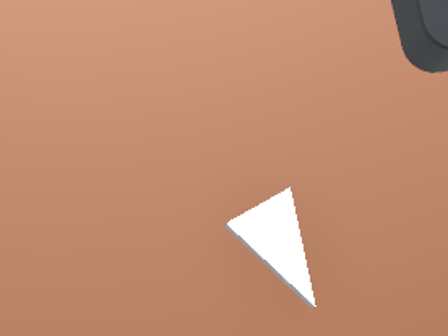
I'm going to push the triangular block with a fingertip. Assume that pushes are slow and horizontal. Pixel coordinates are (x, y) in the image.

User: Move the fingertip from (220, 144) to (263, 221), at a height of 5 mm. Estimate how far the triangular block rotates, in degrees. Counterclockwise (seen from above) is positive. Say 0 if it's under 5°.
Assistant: 0
